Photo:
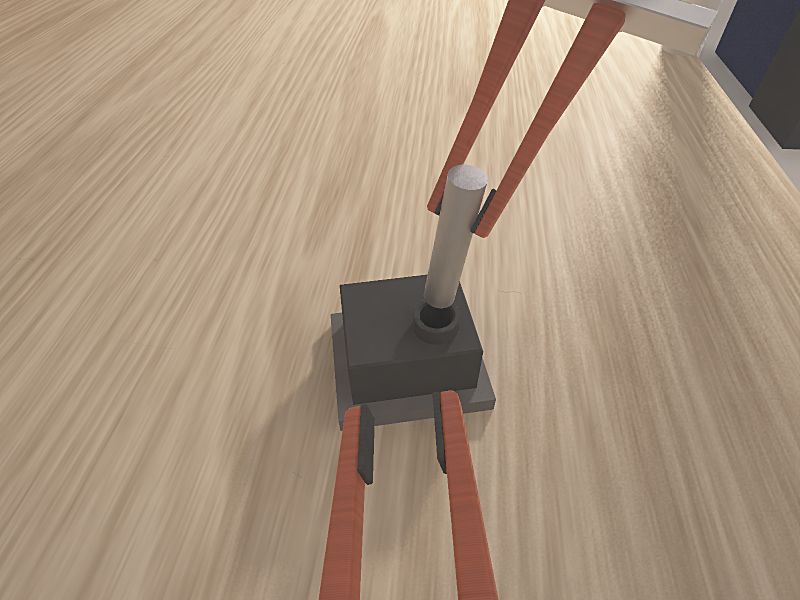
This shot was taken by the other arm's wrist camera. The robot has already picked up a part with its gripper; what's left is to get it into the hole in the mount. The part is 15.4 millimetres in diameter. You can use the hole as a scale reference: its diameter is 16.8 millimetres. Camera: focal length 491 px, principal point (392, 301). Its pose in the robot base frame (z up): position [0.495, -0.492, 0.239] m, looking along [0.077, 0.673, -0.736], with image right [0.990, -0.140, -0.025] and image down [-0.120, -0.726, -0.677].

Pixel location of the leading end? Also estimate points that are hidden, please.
(439, 296)
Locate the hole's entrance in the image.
(436, 314)
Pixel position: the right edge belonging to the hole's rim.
(453, 315)
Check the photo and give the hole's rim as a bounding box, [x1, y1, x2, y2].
[419, 301, 453, 327]
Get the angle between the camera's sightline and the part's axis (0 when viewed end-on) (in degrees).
40°
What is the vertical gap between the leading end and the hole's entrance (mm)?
7.0 mm
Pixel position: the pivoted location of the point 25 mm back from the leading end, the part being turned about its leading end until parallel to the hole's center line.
(441, 258)
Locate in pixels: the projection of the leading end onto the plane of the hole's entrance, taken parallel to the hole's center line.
(438, 305)
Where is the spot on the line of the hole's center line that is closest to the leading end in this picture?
(437, 304)
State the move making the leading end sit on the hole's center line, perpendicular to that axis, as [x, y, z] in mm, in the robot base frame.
[-2.1, -5.5, 0.0]
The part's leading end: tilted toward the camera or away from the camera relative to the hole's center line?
away
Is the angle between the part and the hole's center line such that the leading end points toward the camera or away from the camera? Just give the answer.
away
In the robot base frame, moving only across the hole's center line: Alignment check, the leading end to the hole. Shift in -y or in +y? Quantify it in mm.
-y, 5.5 mm
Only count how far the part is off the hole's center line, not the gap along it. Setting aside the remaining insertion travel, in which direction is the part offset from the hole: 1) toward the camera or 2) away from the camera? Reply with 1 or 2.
2
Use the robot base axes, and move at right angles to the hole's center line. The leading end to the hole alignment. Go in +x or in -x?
-x
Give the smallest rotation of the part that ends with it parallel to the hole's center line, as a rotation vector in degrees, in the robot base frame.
[-5, -5, 0]
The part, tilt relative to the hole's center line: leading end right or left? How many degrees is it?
left, 6°
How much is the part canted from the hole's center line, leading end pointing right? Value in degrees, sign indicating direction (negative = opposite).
-6
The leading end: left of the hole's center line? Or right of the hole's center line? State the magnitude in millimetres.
right, 0.7 mm
